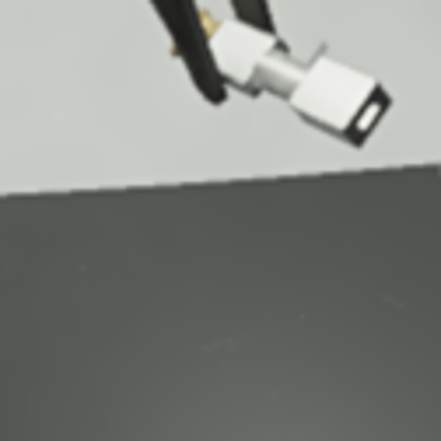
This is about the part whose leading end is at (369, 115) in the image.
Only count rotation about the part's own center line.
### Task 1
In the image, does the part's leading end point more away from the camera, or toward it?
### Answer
Toward
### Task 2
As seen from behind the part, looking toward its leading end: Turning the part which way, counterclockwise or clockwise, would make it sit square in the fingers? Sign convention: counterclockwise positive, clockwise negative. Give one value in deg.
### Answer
18
